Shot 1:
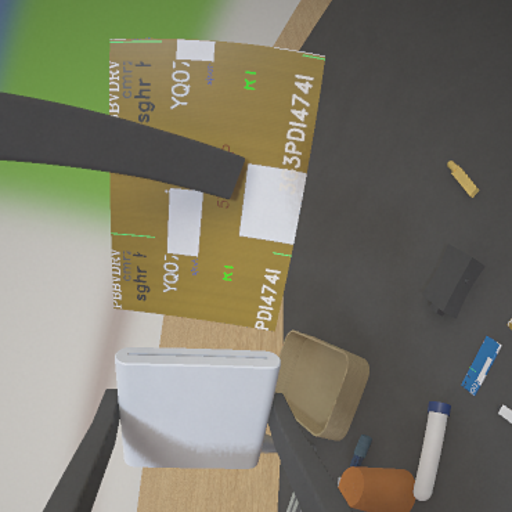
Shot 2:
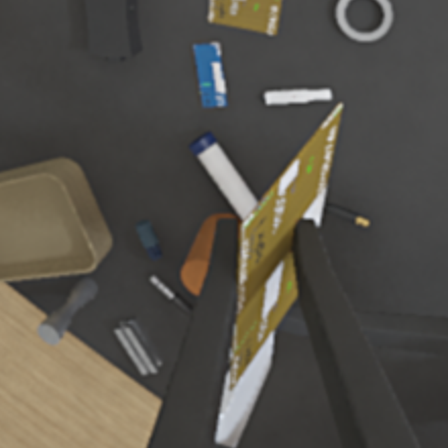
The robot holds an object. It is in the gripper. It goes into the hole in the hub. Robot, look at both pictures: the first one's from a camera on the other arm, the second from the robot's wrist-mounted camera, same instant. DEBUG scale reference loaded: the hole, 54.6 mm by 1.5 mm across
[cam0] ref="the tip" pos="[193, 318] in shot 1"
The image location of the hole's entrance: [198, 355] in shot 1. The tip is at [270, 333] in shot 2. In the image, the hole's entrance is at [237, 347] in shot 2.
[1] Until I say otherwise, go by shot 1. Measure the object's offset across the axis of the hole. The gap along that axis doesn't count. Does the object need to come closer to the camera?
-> No.

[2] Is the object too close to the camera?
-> Yes.

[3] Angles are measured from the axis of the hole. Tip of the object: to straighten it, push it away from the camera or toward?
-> Toward

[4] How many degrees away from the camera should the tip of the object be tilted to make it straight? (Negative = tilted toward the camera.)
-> -1.7°

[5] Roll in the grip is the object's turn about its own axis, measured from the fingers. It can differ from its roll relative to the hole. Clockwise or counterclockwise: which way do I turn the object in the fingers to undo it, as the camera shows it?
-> counterclockwise

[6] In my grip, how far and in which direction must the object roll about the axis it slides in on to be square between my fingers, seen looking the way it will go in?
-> 31.7° counterclockwise

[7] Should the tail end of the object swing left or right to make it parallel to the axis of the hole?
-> Left

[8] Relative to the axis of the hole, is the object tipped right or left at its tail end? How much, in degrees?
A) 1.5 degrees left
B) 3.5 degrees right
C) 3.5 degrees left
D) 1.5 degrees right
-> D

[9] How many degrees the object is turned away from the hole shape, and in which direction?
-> 9.8° clockwise

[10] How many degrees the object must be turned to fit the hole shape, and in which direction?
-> 9.8° counterclockwise
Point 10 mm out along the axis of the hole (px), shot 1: [200, 333]
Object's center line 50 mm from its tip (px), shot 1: [205, 168]
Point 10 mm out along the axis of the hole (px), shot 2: [238, 334]
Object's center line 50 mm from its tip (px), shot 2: [284, 246]
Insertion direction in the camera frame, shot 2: [0.01, 0.62, 0.79]
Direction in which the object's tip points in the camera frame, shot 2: [-0.02, 0.63, 0.78]
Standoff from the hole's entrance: 25 mm
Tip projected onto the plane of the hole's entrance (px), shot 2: [267, 365]
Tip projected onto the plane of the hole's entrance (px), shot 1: [190, 377]

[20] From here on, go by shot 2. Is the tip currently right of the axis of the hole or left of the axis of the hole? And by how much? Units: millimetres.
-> Right, 12 mm

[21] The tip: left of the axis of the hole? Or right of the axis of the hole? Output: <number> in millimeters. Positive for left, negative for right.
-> -12
